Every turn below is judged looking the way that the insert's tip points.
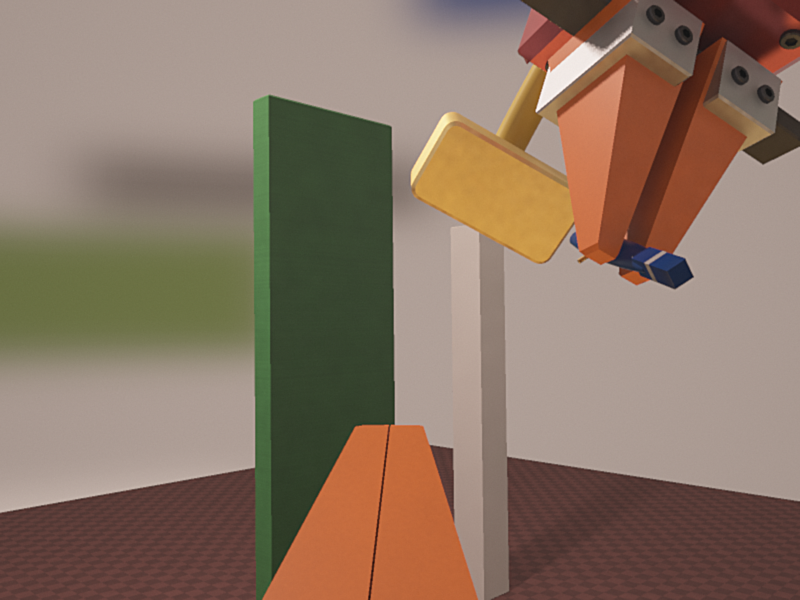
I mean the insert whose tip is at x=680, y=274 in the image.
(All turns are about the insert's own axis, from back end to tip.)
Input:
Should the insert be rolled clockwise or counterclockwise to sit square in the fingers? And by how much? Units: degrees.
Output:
Clockwise, 29.7 degrees
